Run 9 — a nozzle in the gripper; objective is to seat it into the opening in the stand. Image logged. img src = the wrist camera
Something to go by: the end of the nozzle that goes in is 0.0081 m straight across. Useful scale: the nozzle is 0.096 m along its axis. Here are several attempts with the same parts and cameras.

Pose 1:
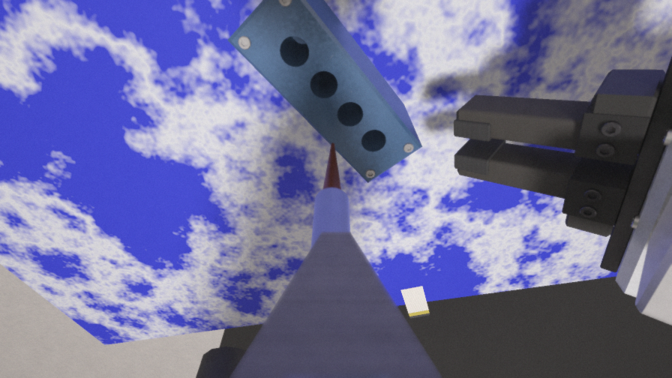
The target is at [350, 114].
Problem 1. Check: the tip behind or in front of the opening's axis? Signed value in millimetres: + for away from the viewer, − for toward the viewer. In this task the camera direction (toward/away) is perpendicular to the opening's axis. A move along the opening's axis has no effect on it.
10.8
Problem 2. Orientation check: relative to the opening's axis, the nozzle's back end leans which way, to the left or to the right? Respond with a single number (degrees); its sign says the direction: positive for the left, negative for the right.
0

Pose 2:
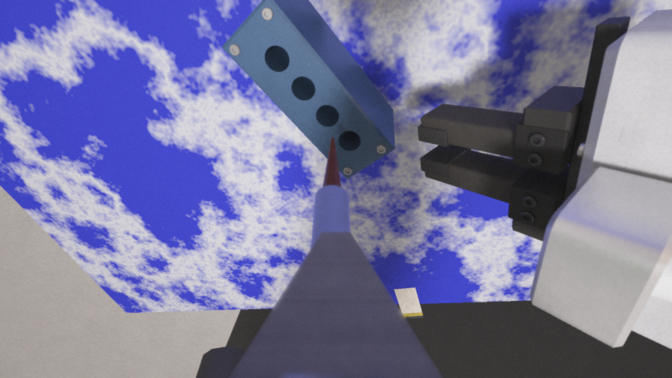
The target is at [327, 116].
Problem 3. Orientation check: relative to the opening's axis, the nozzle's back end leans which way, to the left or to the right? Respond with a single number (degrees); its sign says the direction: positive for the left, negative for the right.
-7

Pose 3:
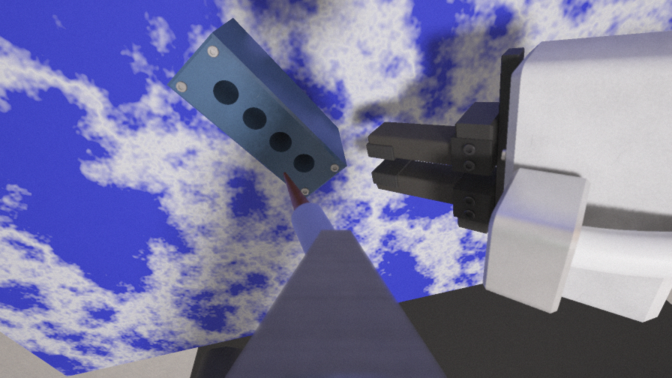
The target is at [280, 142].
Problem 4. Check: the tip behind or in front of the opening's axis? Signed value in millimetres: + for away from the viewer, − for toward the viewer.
2.0
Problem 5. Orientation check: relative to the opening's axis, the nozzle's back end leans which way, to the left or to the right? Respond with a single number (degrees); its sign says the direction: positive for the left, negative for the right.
-13
